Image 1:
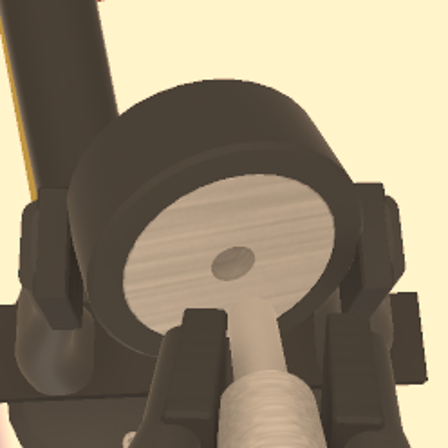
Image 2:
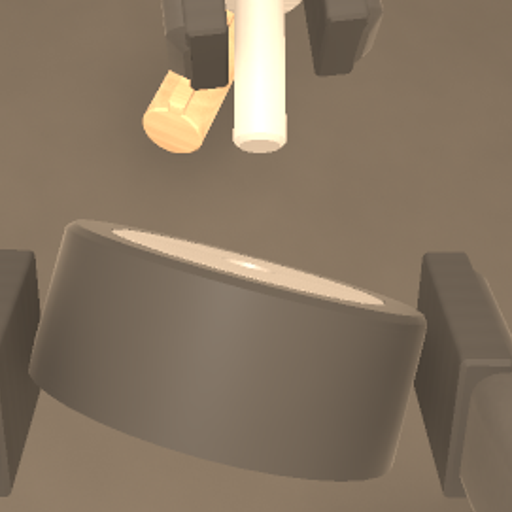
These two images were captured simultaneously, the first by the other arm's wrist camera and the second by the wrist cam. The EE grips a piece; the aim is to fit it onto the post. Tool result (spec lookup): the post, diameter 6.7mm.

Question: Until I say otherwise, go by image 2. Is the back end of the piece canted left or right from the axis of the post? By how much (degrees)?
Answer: Left, 14.8°

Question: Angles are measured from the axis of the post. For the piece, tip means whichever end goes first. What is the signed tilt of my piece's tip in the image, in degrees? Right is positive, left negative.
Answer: 14.8°

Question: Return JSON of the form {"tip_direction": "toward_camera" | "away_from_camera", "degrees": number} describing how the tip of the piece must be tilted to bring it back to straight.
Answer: {"tip_direction": "away_from_camera", "degrees": 15.4}

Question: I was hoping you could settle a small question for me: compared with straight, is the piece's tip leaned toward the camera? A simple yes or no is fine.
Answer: Yes

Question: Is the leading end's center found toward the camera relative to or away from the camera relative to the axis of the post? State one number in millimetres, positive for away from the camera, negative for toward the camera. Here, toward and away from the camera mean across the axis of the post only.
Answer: -0.1
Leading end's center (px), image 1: (233, 263)
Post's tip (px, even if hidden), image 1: (251, 315)
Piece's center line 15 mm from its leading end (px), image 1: (205, 203)
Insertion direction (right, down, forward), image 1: [0.13, 0.41, -0.91]
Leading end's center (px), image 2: (248, 265)
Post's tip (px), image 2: (259, 146)
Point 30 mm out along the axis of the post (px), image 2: (260, 390)
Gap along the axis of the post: 15.3 mm
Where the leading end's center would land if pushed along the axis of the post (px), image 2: (248, 146)
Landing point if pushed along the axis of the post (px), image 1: (240, 316)

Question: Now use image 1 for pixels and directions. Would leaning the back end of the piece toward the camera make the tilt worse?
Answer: Yes

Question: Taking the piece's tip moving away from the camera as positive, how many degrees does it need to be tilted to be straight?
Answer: -17.6°
